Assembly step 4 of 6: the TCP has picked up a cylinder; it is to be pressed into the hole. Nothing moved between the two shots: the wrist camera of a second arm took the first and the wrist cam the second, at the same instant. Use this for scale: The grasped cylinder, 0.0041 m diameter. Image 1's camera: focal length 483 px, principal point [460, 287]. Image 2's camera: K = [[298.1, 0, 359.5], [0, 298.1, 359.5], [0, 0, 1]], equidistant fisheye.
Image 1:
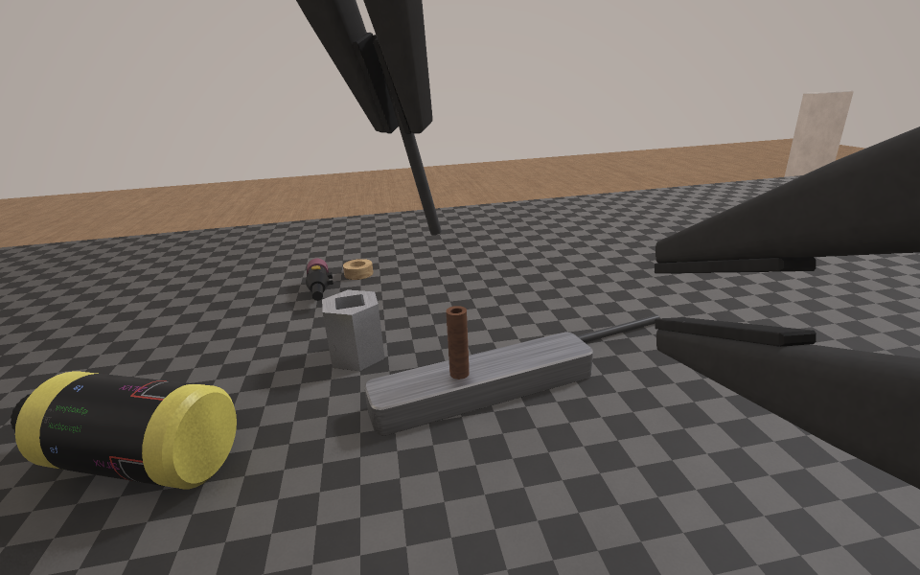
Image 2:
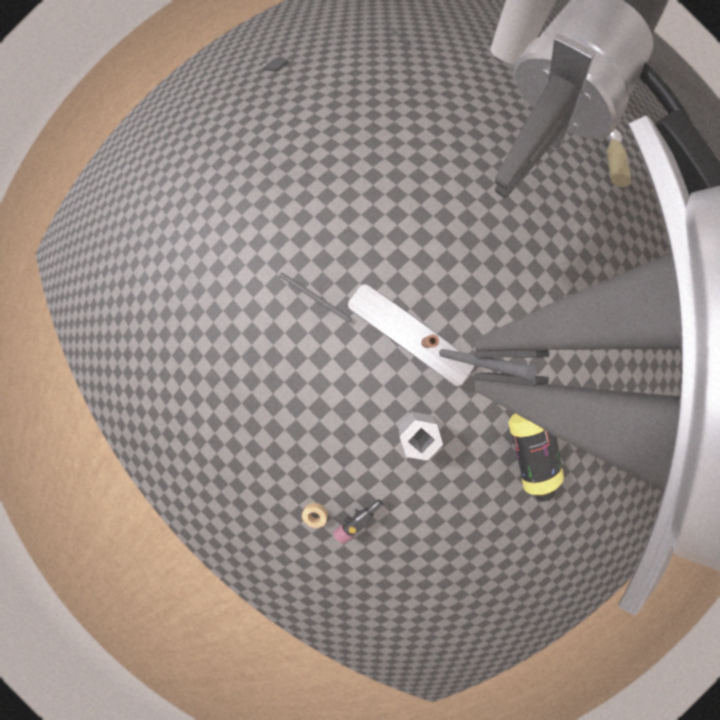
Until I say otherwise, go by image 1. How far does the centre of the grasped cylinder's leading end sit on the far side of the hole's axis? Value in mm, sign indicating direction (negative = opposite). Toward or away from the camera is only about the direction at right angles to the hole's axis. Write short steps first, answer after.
Tip at [436, 232], hole at [456, 310]
Gap along the axis ≈ 30.0 mm
Pushed straight in, it lands at [441, 306]
Its miss has a component of 4.5 px farther from the camera
Scale that way ≈ 1.16 px/mm
Offset = 4.5 / 1.16 = 3.9 mm
Final answer: 3.9
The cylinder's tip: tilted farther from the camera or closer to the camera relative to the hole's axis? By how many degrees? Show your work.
If it were straight, the cylinder would be seen about 73° from end-on
It's seen about 66° from end-on
Its rear end leans 73 - 66 = 7° closer to the camera, so its tip points farther from the camera
Final answer: 7° farther
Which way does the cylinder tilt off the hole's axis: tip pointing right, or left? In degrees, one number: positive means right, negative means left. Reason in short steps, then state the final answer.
Tip at [436, 232]
30 mm back along its center line: [412, 152]
If it were straight, that would be at [430, 146]
The difference has a component of 17.6 px left
At about 3.01 px/mm, that's 17.6 / 3.01 = 5.8 mm
Its rear end leans asin(5.8 / 30) = 11° that way, so its tip points right
Final answer: 11
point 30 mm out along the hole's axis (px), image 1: [452, 234]
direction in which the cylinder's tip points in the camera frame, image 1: [0.23, 0.82, 0.52]
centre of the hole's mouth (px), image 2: [432, 340]
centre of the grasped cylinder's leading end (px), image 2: [442, 353]
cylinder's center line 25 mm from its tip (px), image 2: [466, 358]
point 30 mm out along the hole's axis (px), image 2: [442, 338]
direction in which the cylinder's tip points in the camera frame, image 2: [-0.13, -0.11, 0.99]
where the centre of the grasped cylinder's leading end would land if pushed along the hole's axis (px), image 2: [433, 352]
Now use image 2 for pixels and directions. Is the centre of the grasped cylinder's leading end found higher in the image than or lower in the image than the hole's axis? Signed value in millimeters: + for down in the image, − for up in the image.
6.9
